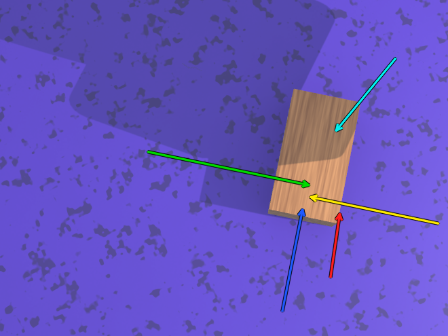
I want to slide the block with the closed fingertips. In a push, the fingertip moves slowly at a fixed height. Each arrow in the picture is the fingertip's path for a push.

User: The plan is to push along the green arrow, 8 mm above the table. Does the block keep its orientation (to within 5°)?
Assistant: No.
